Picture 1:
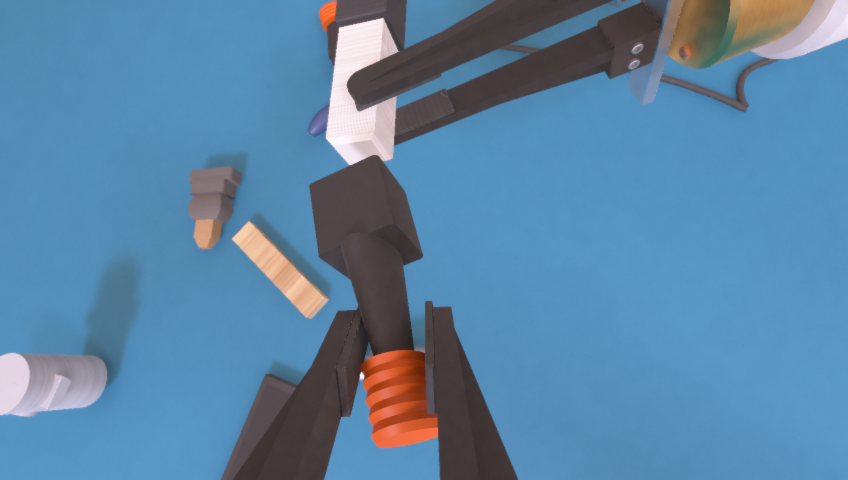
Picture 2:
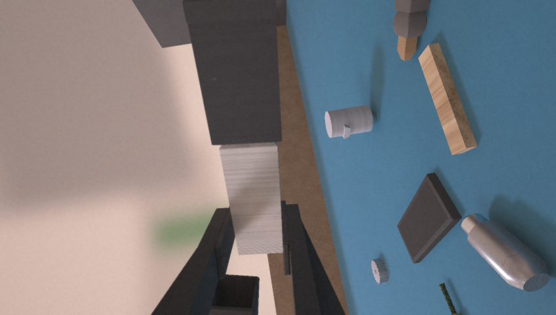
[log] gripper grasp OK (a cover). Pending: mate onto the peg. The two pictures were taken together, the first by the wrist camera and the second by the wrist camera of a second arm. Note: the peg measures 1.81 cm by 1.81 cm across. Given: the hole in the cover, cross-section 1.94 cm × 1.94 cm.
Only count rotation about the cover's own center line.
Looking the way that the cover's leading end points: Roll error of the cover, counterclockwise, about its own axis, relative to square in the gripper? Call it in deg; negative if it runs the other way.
19
